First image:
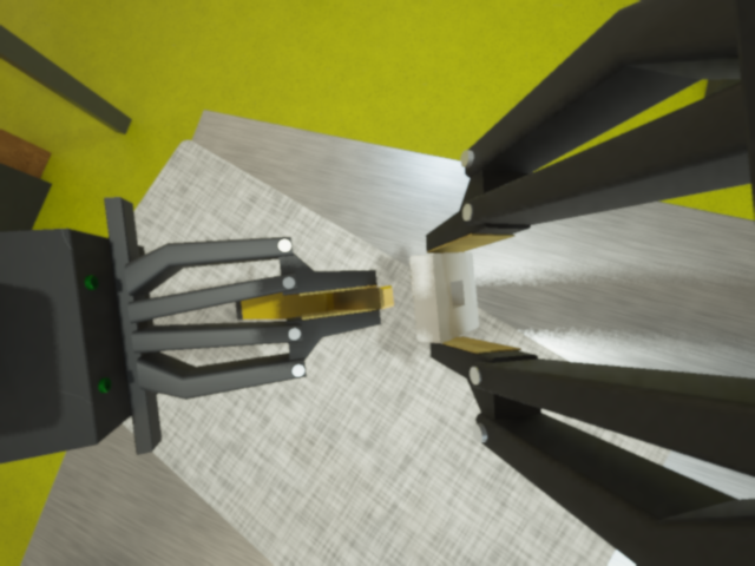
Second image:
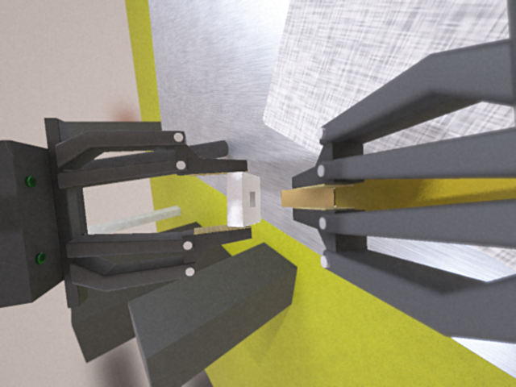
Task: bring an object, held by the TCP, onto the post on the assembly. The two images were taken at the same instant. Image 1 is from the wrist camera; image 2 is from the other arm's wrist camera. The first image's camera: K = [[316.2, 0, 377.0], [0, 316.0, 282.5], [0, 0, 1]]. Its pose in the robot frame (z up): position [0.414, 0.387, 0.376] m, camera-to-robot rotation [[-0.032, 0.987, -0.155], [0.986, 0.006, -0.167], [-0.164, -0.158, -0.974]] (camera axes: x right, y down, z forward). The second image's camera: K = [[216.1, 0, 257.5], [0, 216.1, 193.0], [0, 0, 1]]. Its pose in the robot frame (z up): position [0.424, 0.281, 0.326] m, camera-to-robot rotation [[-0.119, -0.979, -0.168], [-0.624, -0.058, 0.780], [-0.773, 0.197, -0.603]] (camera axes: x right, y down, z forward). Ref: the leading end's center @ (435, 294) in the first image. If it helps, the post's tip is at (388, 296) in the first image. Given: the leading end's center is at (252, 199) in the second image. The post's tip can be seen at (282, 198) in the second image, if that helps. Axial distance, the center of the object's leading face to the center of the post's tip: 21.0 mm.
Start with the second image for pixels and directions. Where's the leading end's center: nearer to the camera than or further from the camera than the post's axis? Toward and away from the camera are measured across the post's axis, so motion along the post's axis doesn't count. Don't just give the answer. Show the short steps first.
The second image: leading end at (252, 199), post at (282, 198)
The first image: leading end at (435, 294), post at (388, 296)
Let g be the gap along the axis, d the offset away from the second image's camera, and s the offset downward in the second image
s ≈ -0.2 mm
In the second image it looks 19.0 mm out along the axis: 0.95 g - 0.33 d = 19.0
In the first image it looks 18.8 mm out along the axis: 0.83 g + 0.55 d - 0.05 s = 18.8
Solving: g = 20.9 mm, d = 2.6 mm
=> further

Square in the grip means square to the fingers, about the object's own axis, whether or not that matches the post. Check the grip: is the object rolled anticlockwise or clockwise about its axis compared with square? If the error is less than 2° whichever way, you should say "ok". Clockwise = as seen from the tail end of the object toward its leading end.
anticlockwise

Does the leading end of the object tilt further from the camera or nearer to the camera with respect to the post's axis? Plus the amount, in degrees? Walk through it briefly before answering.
Leading end at (252, 199)
10 mm back along its center line: (238, 199)
If it were straight, that would be at (238, 199)
The difference has a component of 0.9 px nearer to the camera
At about 0.79 px/mm, that's 0.9 / 0.79 = 1.1 mm
Its tail end leans asin(1.1 / 10) = 6° that way, so its leading end points further from the camera
=> 6° further
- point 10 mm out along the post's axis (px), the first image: (408, 295)
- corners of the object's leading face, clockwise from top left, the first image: (408, 256), (451, 254), (457, 325), (416, 342)
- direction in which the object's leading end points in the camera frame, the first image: [-0.74, 0.05, 0.67]
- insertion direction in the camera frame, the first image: [-0.81, 0.06, 0.58]
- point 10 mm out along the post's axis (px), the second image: (267, 199)
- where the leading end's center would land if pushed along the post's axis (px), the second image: (284, 198)
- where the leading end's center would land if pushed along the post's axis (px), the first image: (391, 296)
